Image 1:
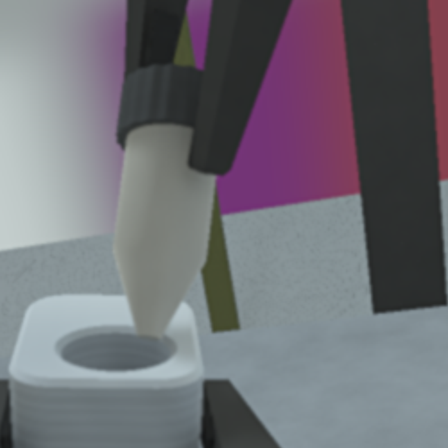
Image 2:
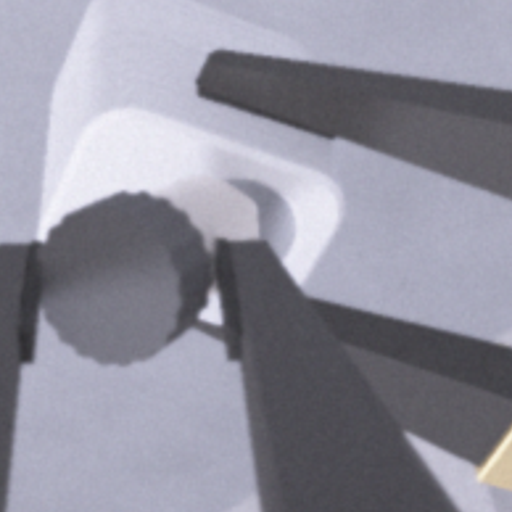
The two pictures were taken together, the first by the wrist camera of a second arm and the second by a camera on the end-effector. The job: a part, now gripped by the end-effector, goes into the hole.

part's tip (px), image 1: [148, 337]
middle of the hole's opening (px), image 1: [115, 346]
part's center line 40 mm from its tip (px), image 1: [176, 114]
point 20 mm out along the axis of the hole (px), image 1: [116, 230]
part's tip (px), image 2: [244, 209]
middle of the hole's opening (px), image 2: [235, 236]
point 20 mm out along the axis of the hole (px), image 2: [244, 318]
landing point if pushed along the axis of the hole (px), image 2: [243, 205]
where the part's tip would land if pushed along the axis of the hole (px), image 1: [148, 344]

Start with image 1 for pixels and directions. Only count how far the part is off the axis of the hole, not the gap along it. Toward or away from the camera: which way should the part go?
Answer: Toward the camera

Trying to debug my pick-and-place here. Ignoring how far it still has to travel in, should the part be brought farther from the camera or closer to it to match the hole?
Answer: Closer

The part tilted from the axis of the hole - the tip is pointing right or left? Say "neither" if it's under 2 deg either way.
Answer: left

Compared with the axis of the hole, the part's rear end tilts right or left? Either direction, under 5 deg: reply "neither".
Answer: right

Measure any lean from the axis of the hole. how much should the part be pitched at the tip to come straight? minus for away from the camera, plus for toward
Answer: -33°

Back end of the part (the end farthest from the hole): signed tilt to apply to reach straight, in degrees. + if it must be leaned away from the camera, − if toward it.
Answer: -33°

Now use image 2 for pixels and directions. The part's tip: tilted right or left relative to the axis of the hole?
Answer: right
